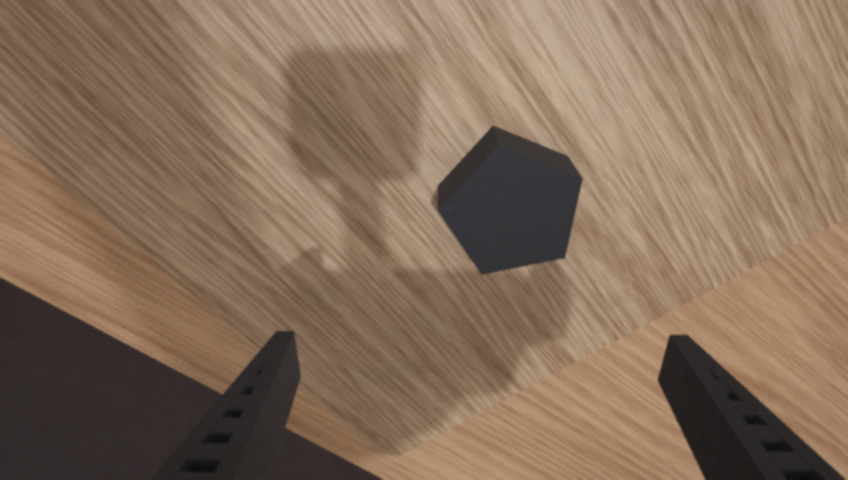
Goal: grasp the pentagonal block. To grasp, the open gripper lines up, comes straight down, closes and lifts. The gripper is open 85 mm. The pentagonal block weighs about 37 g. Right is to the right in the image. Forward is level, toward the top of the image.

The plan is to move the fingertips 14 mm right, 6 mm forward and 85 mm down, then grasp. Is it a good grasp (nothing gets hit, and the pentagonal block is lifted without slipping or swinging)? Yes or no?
Yes
